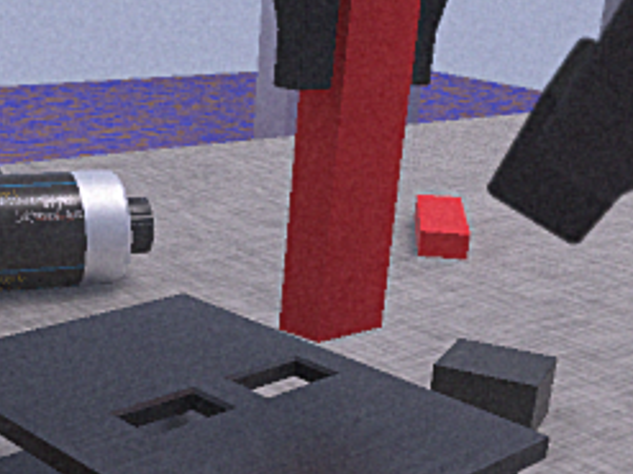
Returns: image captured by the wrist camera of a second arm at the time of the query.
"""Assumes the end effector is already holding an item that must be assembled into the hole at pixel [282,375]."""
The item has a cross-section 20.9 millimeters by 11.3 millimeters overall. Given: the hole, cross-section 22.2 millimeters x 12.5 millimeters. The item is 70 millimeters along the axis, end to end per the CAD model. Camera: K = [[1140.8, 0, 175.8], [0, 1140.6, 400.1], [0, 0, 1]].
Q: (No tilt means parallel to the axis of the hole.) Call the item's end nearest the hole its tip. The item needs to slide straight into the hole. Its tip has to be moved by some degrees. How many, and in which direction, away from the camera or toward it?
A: 3 degrees, away from the camera.

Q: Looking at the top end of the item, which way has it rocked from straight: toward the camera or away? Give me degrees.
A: Away from the camera, 3°

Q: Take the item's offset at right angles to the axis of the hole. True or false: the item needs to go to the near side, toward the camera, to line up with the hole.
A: False

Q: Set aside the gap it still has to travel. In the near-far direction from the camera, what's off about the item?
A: It's too near the camera.

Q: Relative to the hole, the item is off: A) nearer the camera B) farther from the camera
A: A

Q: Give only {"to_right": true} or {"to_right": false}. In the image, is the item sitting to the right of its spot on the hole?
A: {"to_right": true}
